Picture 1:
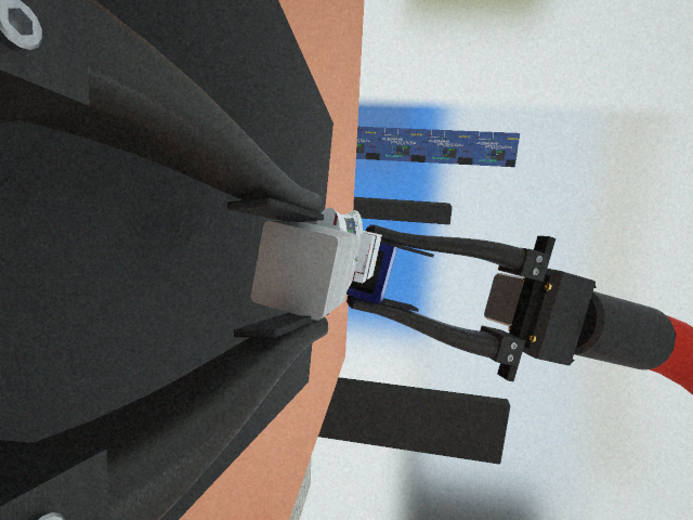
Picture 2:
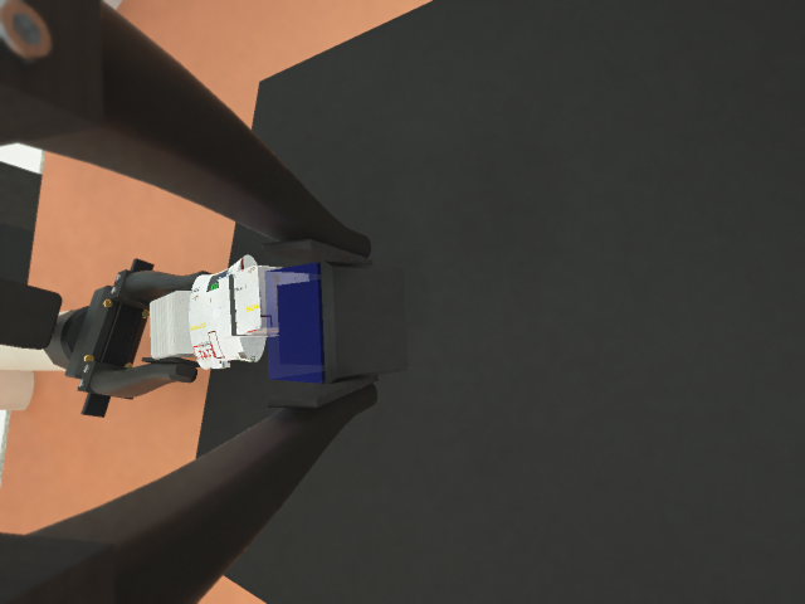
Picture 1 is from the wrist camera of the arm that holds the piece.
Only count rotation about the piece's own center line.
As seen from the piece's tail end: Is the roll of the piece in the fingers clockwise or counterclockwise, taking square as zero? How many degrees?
17° clockwise
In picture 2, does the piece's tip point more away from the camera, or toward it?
Toward
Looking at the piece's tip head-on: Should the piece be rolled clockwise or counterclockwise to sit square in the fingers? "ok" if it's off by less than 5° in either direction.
Clockwise
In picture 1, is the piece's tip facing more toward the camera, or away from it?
Away
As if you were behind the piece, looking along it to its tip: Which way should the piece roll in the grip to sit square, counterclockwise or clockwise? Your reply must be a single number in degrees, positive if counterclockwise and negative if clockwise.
17
